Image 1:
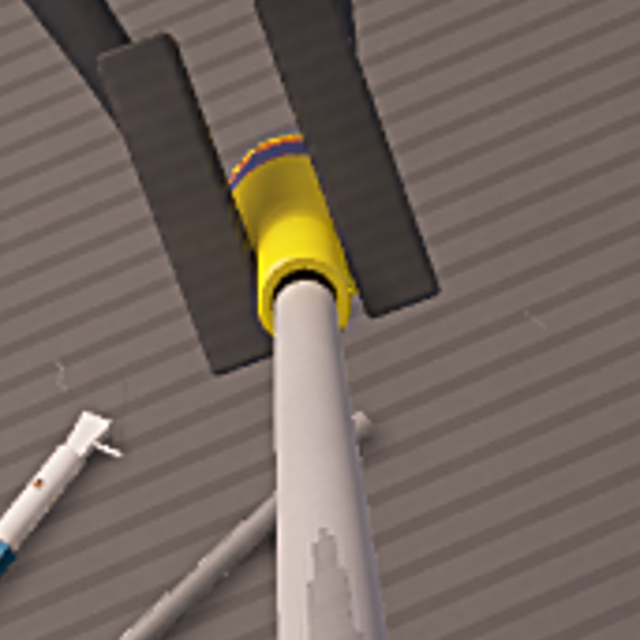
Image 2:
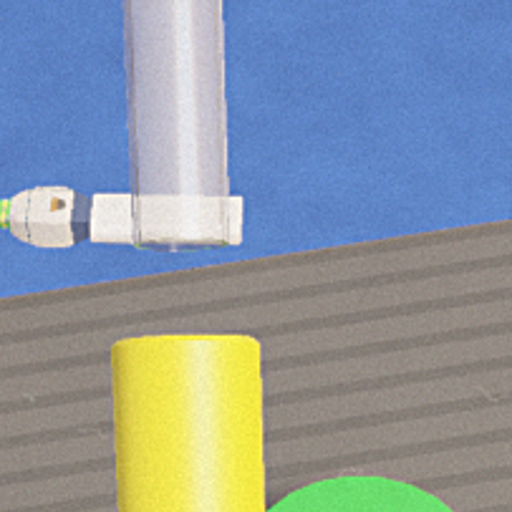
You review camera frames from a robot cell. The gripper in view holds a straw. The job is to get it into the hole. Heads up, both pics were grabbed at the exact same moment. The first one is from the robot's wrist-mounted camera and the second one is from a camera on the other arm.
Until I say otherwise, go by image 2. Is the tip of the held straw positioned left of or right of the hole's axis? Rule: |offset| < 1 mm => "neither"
neither
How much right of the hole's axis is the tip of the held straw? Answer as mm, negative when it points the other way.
0.0
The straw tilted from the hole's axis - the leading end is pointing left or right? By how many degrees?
0°
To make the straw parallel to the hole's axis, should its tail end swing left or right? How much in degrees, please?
0°
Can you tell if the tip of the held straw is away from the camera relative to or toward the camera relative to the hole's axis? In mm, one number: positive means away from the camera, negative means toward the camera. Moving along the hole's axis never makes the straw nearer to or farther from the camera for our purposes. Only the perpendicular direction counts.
0.0
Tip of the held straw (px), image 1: (305, 312)
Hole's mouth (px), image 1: (305, 302)
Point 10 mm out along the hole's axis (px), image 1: (306, 317)
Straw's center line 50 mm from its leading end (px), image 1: (313, 407)
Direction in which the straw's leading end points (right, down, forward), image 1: [-0.08, -0.36, 0.93]
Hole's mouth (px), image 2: (185, 340)
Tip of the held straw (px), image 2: (181, 244)
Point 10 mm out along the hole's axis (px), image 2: (179, 193)
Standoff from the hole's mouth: 6.6 mm
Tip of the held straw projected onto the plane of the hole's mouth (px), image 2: (185, 340)
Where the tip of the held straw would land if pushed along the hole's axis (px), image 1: (305, 302)
